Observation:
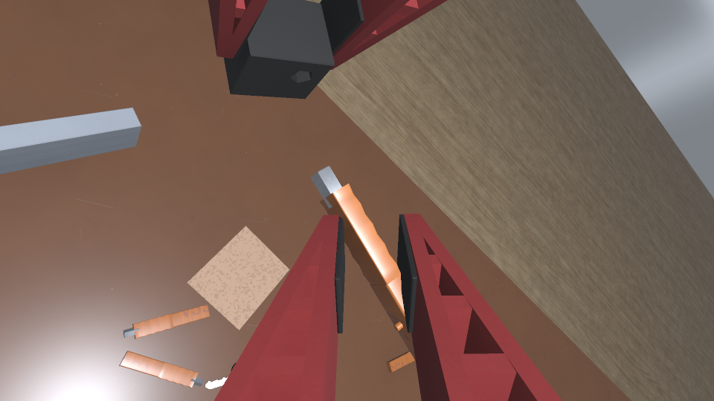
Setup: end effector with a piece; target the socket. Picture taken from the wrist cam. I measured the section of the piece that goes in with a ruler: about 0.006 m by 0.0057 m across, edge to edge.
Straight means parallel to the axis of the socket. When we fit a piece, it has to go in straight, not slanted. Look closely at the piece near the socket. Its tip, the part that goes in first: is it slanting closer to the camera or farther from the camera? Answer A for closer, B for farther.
A
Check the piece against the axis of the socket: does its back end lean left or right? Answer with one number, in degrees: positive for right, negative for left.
+19
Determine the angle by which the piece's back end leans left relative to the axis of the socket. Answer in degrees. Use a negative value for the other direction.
-19
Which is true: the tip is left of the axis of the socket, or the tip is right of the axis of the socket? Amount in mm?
0.5 mm left
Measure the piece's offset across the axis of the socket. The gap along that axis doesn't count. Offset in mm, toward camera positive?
3.3 mm
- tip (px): [320, 171]
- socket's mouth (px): [302, 76]
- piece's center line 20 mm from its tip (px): [359, 235]
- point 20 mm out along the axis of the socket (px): [316, 142]
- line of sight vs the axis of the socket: 61°
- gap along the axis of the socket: 29.3 mm
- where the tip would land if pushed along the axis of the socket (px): [299, 71]
